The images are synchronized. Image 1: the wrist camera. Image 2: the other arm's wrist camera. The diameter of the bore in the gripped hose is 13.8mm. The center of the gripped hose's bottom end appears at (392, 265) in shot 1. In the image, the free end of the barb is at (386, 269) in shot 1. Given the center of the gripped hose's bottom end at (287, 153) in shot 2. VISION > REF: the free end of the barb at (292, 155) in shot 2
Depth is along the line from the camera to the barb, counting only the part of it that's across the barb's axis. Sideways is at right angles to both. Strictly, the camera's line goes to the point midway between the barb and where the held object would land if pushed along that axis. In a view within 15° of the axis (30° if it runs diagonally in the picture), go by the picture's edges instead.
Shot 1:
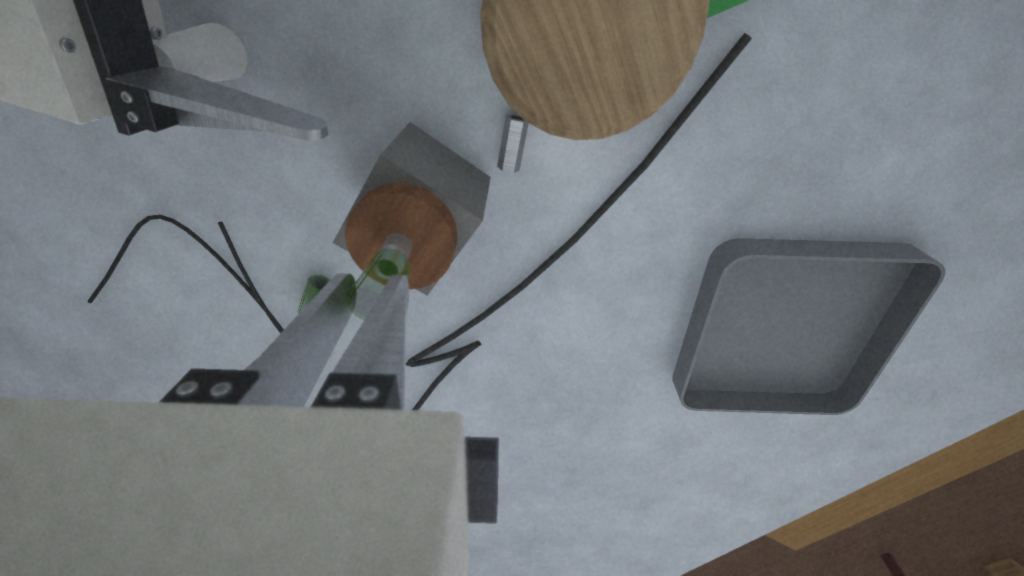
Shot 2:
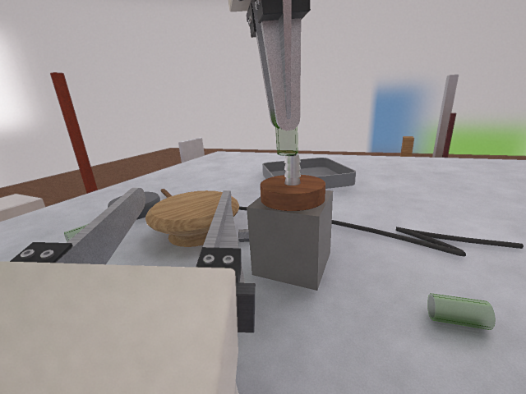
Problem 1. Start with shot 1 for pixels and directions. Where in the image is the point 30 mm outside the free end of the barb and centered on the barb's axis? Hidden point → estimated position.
(366, 309)
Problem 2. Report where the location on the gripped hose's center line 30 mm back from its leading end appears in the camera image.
(368, 302)
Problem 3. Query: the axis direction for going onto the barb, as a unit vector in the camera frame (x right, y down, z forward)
[0.02, -0.55, 0.83]
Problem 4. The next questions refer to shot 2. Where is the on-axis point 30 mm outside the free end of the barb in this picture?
(291, 115)
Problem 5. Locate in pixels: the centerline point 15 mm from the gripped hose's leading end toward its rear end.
(286, 134)
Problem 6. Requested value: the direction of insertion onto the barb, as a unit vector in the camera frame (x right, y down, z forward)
[0.05, 0.94, 0.34]
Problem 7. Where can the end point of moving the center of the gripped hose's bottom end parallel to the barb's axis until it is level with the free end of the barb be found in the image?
(287, 154)
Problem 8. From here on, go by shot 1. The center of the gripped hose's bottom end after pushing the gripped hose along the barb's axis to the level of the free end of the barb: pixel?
(393, 264)
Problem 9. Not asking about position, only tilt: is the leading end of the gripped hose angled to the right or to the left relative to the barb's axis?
Right
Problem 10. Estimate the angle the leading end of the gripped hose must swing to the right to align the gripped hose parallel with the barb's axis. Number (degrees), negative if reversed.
-4
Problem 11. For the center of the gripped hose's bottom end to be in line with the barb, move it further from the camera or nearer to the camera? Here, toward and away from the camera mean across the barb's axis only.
Further
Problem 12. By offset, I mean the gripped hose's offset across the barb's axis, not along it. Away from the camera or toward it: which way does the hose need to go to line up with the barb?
away
